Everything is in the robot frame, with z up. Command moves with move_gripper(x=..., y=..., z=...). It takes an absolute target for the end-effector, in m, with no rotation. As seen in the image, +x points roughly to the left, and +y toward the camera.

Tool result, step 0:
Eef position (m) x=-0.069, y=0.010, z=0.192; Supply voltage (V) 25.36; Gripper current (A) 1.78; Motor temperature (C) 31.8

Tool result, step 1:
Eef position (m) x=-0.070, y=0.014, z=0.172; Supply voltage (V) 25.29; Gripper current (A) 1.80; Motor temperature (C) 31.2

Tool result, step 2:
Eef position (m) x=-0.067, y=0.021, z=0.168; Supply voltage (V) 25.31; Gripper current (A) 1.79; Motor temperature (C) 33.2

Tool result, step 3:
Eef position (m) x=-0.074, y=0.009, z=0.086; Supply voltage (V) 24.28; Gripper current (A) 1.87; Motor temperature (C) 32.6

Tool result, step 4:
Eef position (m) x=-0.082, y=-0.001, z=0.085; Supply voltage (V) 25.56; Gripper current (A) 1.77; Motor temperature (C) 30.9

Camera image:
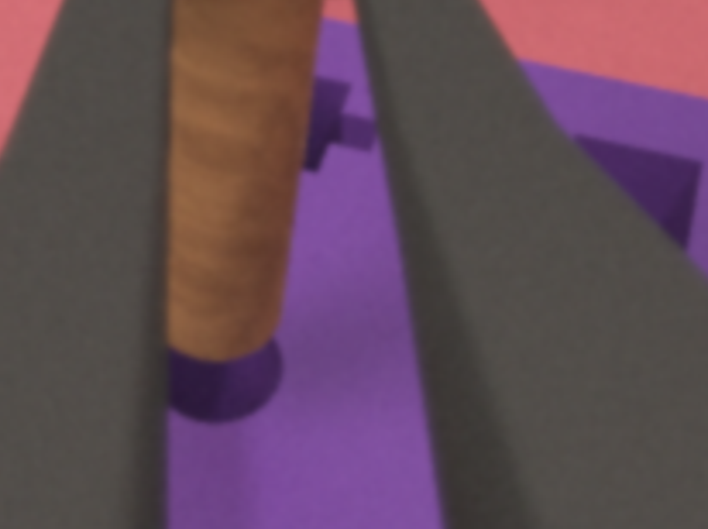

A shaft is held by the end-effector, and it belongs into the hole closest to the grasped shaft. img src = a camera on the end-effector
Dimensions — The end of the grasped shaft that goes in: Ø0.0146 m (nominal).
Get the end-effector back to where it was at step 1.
move_gripper(x=-0.070, y=0.014, z=0.172)

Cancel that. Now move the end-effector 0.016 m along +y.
move_gripper(x=-0.082, y=0.015, z=0.085)

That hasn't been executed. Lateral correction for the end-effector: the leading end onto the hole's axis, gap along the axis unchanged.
move_gripper(x=-0.082, y=-0.004, z=0.085)
